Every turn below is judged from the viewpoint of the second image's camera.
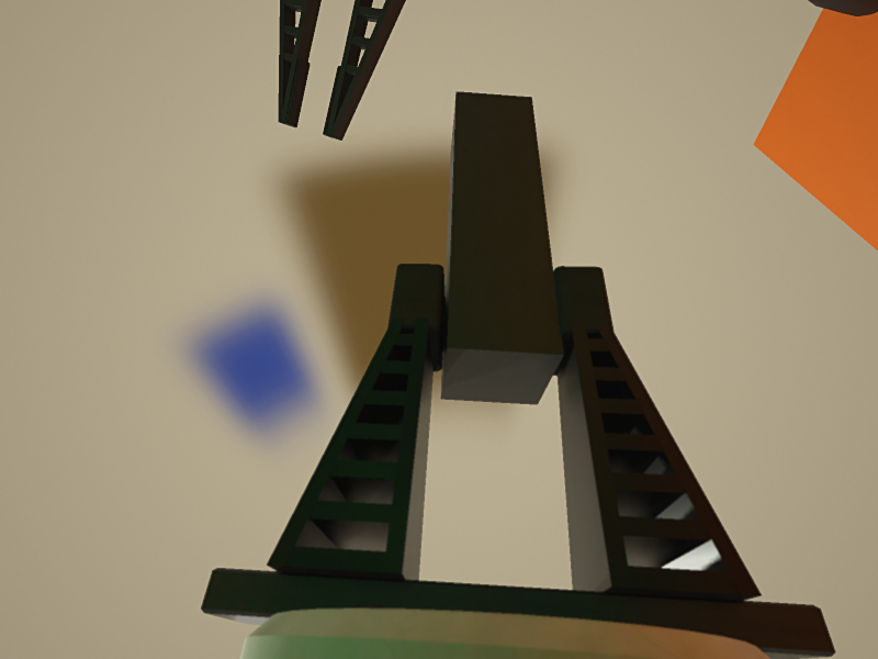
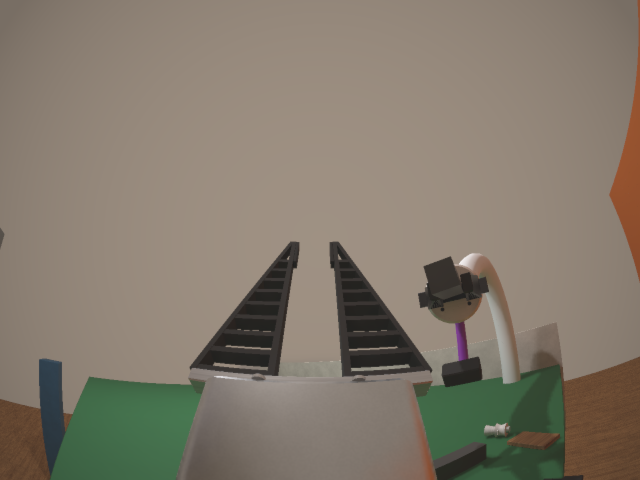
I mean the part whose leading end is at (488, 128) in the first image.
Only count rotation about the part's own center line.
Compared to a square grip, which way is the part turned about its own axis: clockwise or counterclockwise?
Counterclockwise
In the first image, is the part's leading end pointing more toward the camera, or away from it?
Away
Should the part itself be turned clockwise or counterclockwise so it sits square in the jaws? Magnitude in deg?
Clockwise, 5.6°
